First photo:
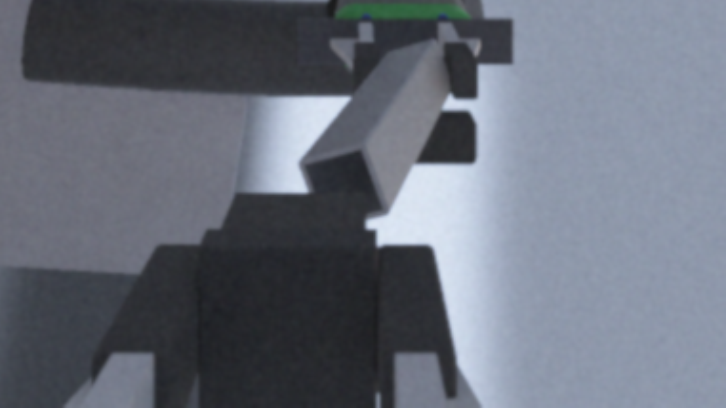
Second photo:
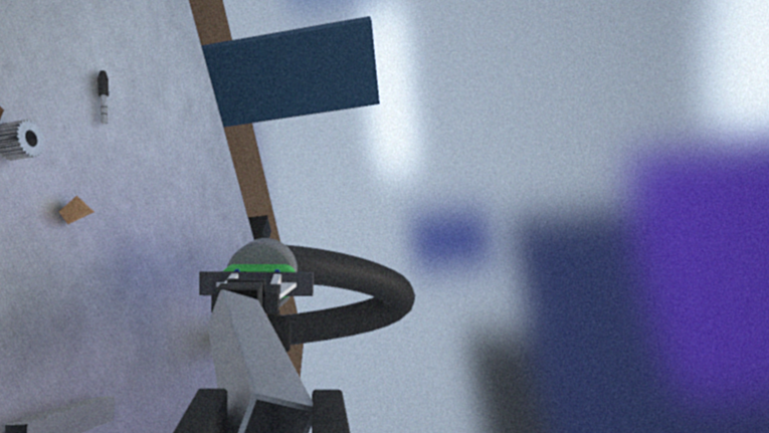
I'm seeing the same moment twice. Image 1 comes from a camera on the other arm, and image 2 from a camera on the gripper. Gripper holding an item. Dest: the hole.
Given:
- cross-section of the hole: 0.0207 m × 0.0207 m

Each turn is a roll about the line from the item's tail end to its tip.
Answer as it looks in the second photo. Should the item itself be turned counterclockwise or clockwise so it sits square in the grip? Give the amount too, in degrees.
Counterclockwise, 21 deg
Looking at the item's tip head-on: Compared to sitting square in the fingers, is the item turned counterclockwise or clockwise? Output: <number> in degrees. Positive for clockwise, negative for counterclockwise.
-21
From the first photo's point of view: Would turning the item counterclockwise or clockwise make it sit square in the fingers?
Clockwise
